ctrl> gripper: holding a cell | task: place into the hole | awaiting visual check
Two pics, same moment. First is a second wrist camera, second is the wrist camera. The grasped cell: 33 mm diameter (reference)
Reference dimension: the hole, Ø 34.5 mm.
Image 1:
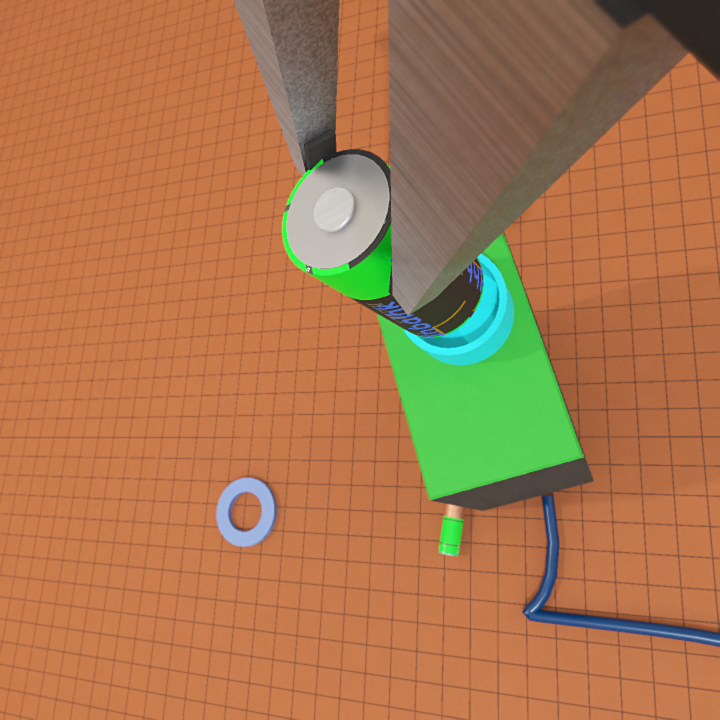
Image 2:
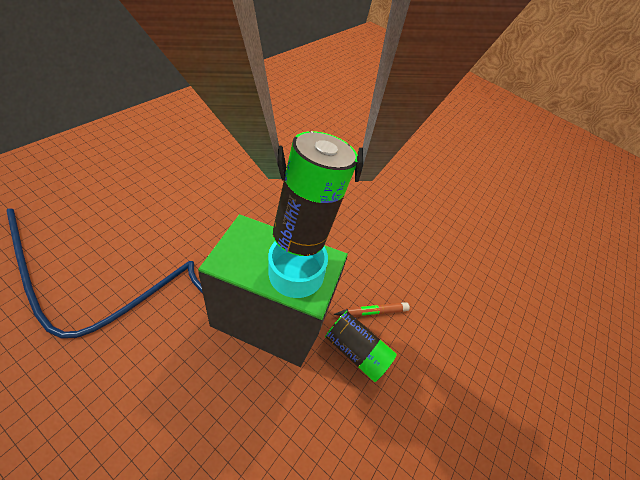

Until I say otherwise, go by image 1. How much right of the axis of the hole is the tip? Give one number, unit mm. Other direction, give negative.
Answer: -1
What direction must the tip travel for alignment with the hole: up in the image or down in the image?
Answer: Up
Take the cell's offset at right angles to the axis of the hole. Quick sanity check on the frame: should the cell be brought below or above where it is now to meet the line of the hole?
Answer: Above
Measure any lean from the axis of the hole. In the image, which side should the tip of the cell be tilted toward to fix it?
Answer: Left
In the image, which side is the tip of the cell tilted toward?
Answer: Right
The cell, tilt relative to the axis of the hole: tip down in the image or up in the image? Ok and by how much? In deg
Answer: 3° down
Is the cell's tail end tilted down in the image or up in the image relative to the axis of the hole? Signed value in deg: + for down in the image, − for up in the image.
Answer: -3
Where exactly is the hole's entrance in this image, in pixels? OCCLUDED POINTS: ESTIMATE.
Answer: (450, 300)
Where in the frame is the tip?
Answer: (435, 289)
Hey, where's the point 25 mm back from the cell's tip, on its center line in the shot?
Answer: (401, 262)
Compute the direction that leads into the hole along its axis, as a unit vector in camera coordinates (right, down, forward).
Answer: [0.35, 0.18, 0.92]
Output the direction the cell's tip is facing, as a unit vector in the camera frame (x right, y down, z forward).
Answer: [0.50, 0.22, 0.84]
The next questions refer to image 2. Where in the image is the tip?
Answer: (299, 235)
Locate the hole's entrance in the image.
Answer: (298, 256)
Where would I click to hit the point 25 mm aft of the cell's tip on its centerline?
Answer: (308, 205)
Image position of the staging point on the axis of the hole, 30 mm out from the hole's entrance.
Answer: (301, 226)
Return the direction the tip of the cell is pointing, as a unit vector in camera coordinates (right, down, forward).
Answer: [-0.26, 0.68, 0.69]
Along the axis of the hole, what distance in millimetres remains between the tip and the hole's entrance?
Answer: 20 mm
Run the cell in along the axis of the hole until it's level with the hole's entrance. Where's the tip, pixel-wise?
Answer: (297, 254)
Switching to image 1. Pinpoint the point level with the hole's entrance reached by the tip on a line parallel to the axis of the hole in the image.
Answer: (449, 304)
